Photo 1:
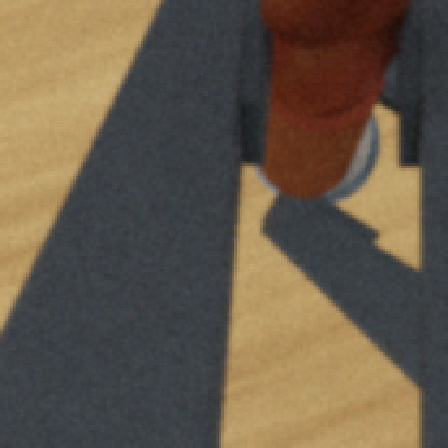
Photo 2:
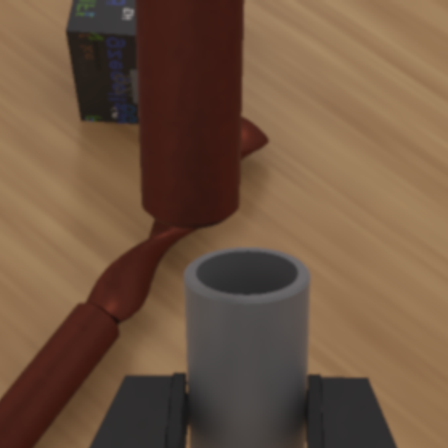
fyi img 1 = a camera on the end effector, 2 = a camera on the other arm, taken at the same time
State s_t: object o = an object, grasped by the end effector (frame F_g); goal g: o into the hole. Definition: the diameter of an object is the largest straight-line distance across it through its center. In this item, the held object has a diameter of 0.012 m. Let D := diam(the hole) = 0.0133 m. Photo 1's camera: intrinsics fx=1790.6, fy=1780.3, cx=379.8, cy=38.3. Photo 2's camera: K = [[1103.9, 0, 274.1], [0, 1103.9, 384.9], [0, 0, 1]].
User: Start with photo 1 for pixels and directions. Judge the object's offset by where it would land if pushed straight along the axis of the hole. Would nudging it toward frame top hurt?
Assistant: No
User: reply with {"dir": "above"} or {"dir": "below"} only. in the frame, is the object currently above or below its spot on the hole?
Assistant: {"dir": "below"}
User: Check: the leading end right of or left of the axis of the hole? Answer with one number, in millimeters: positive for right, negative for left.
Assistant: -0.4
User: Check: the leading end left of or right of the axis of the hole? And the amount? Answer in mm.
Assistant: left, 0.4 mm
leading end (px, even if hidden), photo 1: [304, 151]
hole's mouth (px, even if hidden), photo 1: [310, 104]
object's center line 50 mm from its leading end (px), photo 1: [320, 77]
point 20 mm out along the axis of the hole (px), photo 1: [306, 76]
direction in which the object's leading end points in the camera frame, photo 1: [-0.07, 0.20, 0.98]
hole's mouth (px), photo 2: [247, 272]
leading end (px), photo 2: [190, 211]
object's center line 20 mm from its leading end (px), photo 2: [190, 49]
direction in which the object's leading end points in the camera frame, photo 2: [-0.04, 0.83, 0.56]
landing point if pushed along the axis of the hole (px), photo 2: [193, 283]
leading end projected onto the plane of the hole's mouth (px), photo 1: [306, 162]
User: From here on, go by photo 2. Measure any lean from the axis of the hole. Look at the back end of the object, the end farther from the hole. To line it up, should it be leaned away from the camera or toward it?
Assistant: Away
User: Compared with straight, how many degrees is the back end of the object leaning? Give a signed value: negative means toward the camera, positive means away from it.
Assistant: -3°
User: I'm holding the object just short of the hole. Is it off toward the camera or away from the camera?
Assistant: It's off toward the camera.
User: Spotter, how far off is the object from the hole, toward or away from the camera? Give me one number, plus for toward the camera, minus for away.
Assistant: +3.1 mm
